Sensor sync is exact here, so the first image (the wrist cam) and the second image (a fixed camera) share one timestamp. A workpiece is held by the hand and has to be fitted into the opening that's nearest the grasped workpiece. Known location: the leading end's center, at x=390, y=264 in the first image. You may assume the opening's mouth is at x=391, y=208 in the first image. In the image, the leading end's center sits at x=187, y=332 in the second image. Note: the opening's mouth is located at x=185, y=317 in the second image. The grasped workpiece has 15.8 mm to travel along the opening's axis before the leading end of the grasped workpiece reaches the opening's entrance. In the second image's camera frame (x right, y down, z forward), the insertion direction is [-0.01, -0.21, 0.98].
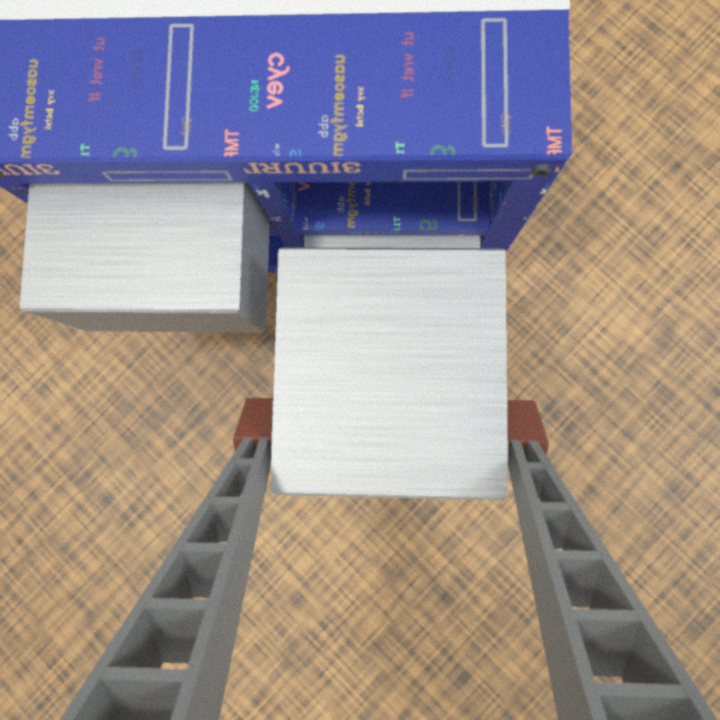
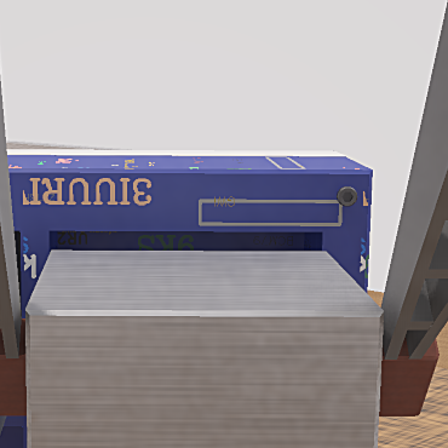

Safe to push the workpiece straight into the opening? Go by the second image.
Yes. It's lined up and straight, so guide it straight in.
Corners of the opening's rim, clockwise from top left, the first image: x=273, y=182, x=513, y=181, x=489, y=229, x=295, y=229
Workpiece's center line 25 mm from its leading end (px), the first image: x=389, y=357
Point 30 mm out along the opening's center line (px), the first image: x=390, y=316
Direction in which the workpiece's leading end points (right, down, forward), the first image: [0.02, -0.99, 0.12]
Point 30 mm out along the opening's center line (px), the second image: x=191, y=349
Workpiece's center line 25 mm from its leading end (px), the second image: x=193, y=363
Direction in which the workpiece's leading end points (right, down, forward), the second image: [-0.01, -0.21, 0.98]
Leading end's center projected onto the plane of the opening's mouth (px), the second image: x=184, y=316
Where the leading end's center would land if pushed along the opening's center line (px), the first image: x=391, y=207
